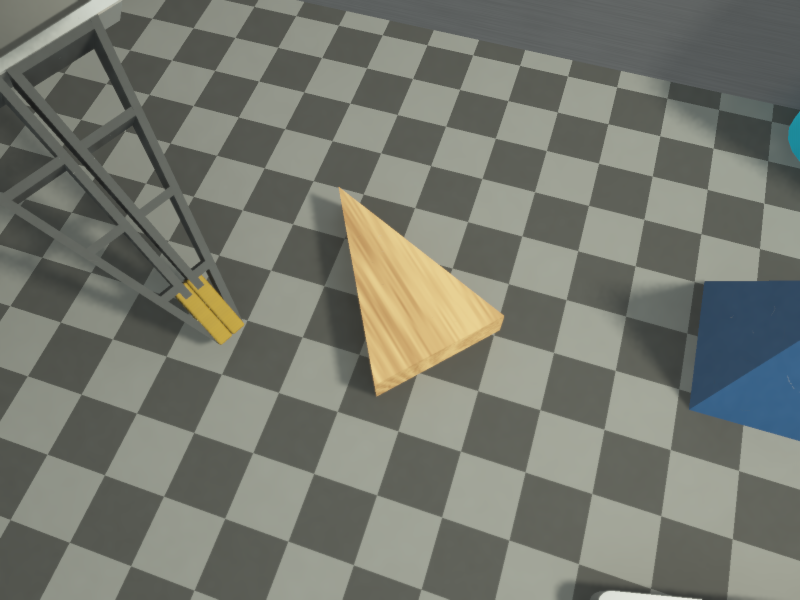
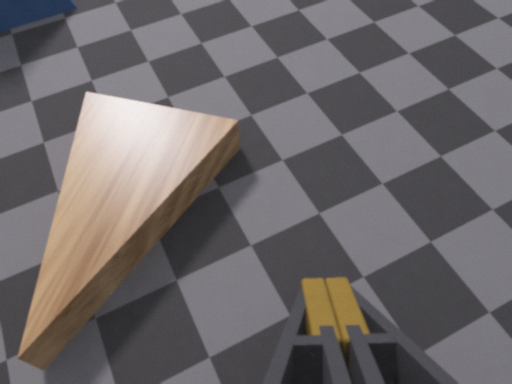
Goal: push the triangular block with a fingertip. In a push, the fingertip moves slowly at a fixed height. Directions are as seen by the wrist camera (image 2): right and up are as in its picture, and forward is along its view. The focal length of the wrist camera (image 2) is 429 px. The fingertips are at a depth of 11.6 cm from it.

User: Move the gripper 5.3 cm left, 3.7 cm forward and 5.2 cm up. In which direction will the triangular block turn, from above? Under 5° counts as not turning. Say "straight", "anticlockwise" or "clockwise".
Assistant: anticlockwise

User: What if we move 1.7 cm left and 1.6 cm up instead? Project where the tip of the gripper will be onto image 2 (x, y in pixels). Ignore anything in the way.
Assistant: (262, 237)
